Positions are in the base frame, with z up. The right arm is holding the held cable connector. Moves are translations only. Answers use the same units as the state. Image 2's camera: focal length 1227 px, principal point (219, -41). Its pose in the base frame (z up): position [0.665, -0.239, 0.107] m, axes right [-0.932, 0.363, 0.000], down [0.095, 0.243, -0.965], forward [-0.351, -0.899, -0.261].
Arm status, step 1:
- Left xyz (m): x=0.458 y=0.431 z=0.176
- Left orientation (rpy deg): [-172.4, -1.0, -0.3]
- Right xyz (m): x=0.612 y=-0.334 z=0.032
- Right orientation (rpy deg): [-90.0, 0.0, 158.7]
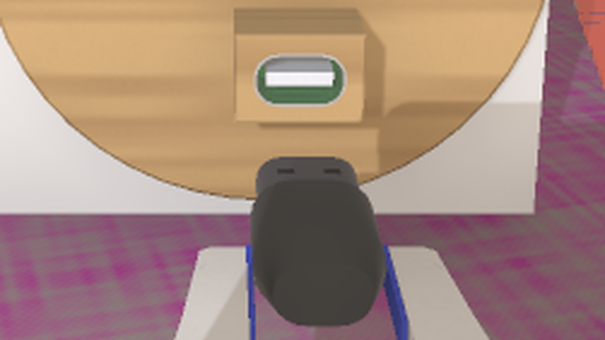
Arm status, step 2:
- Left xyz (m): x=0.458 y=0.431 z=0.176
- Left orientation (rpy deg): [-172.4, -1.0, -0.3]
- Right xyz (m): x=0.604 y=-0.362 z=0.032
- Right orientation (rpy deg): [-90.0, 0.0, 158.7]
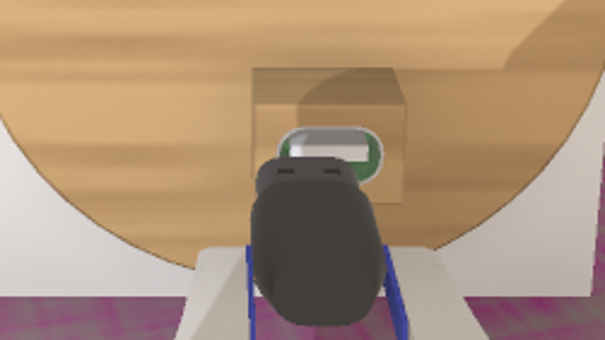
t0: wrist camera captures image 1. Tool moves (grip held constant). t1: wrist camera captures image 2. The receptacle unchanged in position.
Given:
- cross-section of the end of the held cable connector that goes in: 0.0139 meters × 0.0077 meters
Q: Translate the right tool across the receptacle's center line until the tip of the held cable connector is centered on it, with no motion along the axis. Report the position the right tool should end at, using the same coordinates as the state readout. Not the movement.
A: x=0.600 y=-0.361 z=0.032
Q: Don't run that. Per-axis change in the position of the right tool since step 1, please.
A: x=-0.008 y=-0.028 z=0.000
